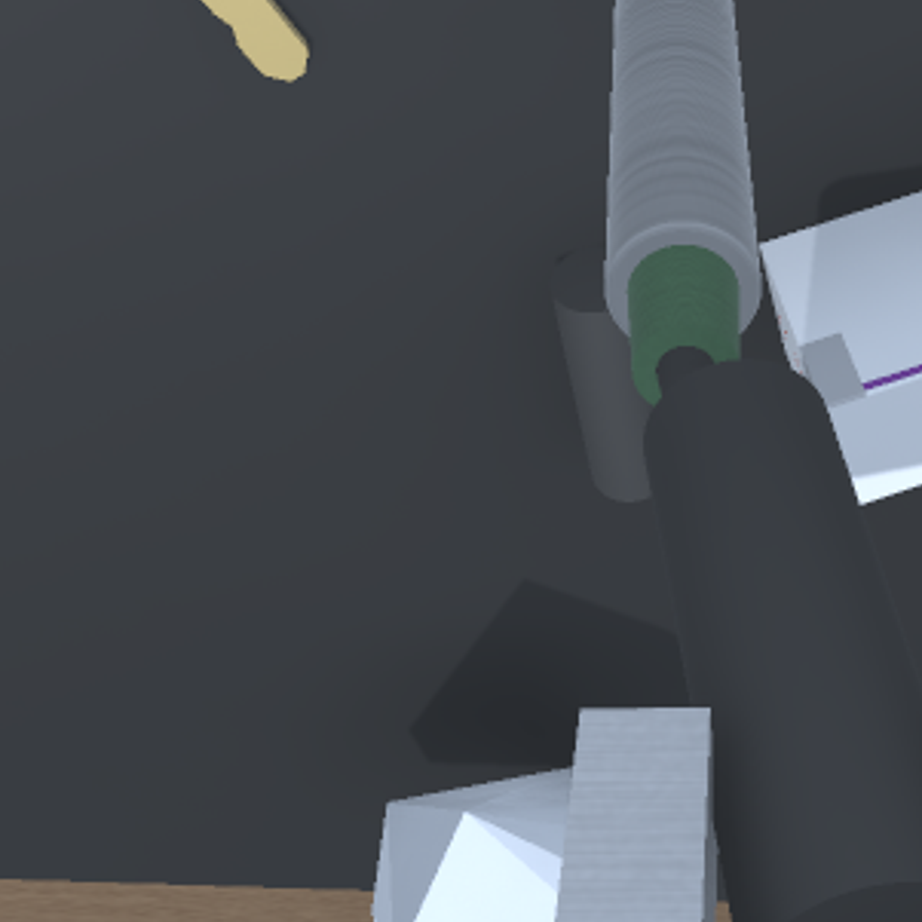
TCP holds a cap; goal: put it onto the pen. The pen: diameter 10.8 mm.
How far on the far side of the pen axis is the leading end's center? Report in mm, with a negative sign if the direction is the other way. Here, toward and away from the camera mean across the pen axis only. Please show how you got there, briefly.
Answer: Leading end at [736, 436], pen at [687, 428]
Gap along the axis ≈ 1.8 mm
Pushed straight on, it lands at [735, 423]
Its miss has a component of 2.6 px closer to the camera
Scale that way ≈ 9.4 px/mm
Offset = 2.6 / 9.4 = 0.3 mm
=> -0.3

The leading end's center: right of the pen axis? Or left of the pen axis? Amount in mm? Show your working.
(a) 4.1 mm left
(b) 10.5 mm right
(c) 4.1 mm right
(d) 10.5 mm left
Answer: Leading end at [736, 436], pen at [687, 428]
Gap along the axis ≈ 1.8 mm
Pushed straight on, it lands at [735, 423]
Its miss has a component of 48.1 px right
Scale that way ≈ 11.71 px/mm
Offset = 48.1 / 11.71 = 4.1 mm
=> c

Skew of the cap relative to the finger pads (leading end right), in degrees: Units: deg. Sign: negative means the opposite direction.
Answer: -10

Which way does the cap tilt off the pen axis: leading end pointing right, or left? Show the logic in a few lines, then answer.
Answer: Leading end at [736, 436]
30 mm back along its center line: [802, 684]
If it were straight, that would be at [754, 690]
The difference has a component of 48.1 px right
At about 14.13 px/mm, that's 48.1 / 14.13 = 3.4 mm
Its rear end leans asin(3.4 / 30) = 7° that way, so its leading end points left
=> Left
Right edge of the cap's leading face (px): [829, 425]
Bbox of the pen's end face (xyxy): [669, 413, 706, 443]
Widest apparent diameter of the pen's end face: 38 px
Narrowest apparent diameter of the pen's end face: 30 px
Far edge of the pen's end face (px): [688, 443]
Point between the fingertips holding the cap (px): [842, 775]
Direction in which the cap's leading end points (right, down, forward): [-0.18, -0.60, 0.78]
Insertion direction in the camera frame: [-0.06, -0.62, 0.78]
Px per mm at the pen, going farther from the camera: 9.4
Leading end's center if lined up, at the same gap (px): [688, 441]
